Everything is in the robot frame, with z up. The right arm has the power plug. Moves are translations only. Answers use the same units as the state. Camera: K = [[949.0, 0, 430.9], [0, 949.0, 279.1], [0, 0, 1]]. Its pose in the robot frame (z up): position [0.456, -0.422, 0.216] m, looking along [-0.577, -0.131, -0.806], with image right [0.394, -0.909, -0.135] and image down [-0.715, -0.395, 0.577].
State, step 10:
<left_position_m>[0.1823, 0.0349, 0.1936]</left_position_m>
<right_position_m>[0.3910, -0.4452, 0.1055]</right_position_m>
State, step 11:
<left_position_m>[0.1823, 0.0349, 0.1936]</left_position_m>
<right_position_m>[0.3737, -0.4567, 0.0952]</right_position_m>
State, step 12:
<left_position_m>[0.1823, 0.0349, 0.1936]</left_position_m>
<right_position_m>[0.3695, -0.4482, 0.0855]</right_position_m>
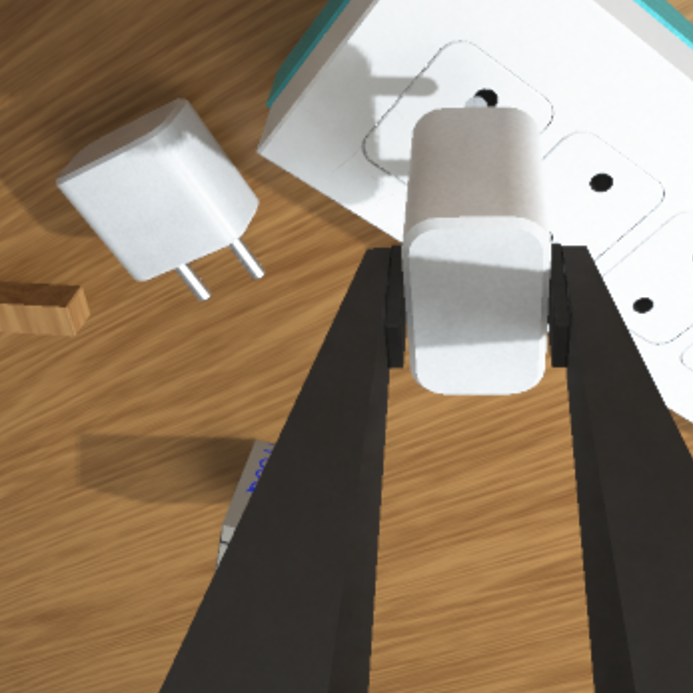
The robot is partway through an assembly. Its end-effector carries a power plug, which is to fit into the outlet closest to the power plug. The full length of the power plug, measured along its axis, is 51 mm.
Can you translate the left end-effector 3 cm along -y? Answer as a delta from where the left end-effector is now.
[0.0000, -0.0300, 0.0000]

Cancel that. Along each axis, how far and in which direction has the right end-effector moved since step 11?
[-0.0042, 0.0085, -0.0097]
